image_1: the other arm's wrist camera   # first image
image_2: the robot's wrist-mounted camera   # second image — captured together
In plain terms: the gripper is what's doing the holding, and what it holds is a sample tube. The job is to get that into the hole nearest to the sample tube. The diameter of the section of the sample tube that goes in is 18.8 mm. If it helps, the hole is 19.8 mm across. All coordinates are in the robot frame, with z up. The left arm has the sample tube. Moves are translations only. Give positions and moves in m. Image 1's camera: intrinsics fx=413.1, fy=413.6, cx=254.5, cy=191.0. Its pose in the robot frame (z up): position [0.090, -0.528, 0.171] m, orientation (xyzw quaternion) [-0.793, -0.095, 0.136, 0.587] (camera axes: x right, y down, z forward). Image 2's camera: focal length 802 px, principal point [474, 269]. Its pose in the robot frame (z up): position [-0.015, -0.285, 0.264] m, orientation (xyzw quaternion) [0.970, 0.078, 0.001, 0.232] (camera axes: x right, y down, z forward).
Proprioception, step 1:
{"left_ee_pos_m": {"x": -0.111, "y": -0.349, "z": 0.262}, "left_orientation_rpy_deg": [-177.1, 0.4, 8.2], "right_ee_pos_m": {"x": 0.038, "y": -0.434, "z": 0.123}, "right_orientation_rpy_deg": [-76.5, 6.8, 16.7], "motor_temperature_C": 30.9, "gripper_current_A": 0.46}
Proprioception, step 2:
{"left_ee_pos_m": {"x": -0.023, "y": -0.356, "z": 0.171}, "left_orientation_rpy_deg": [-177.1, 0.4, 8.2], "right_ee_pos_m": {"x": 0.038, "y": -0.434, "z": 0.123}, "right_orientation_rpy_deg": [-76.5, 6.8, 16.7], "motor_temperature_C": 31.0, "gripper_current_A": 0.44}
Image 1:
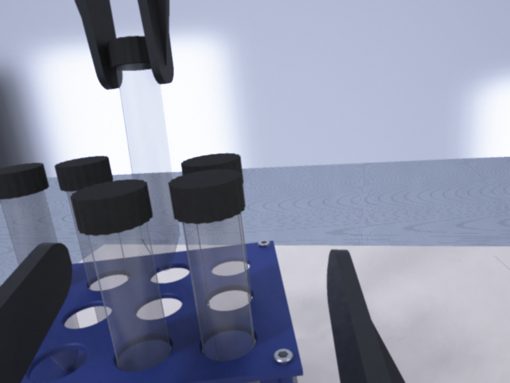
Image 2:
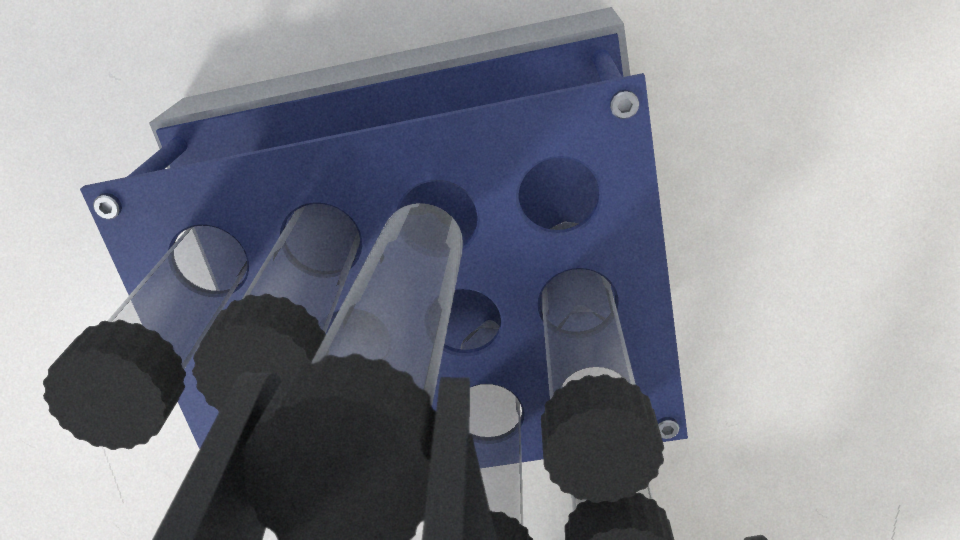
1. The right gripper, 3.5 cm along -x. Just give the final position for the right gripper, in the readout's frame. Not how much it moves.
{"x": 0.003, "y": -0.434, "z": 0.123}
